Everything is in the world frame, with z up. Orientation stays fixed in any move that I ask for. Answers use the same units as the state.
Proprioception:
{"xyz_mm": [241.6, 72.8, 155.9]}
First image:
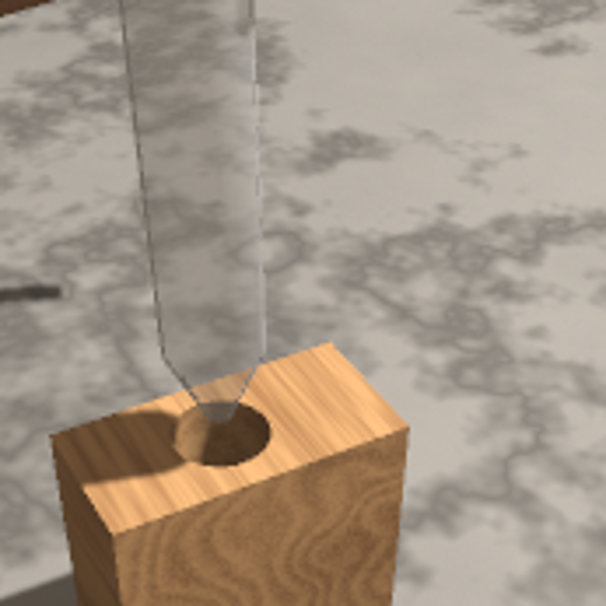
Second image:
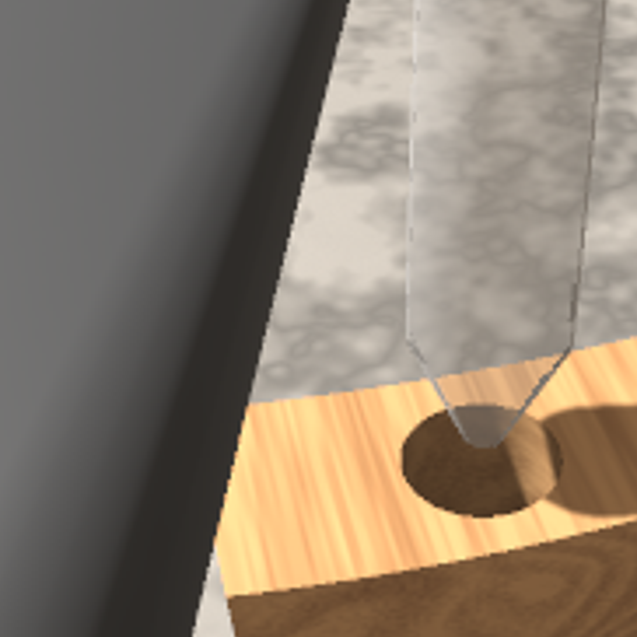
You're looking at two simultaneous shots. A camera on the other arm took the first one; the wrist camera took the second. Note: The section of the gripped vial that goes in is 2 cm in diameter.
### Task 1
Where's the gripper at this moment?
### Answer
[241.6, 72.8, 155.9]
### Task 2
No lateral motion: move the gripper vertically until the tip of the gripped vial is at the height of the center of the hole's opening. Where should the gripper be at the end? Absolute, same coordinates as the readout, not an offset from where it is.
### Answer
[241.6, 72.8, 151.0]
